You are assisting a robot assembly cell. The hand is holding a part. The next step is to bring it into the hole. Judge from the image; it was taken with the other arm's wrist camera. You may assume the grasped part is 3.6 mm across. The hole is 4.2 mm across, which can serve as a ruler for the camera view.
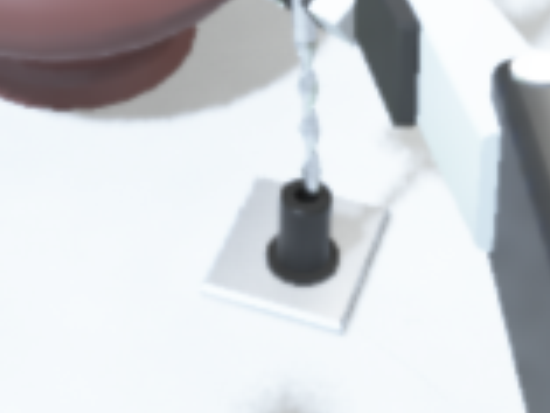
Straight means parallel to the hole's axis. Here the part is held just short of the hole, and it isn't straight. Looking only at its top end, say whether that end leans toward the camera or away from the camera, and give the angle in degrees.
Away from the camera, 4°
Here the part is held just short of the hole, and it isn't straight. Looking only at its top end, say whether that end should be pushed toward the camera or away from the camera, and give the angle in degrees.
Toward the camera, 4°
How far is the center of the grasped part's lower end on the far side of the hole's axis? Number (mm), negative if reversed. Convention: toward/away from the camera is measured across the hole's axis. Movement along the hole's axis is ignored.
-0.5
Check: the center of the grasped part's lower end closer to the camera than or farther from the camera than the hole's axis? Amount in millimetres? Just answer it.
Closer, 0.5 mm
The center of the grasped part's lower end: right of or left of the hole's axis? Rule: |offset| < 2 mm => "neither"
neither
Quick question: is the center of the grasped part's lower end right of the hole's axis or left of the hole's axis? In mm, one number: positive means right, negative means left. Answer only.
0.7
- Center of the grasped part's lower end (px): [311, 185]
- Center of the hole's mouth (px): [306, 194]
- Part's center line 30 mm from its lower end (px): [305, 43]
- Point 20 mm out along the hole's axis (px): [311, 108]
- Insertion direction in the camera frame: [0.06, 0.73, 0.68]
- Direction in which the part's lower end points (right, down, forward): [0.12, 0.78, 0.62]
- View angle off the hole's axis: 45 degrees
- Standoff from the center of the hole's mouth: 2.8 mm
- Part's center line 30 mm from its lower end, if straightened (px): [320, 51]
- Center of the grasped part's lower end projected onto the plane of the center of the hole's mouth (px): [310, 196]
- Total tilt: 6 degrees
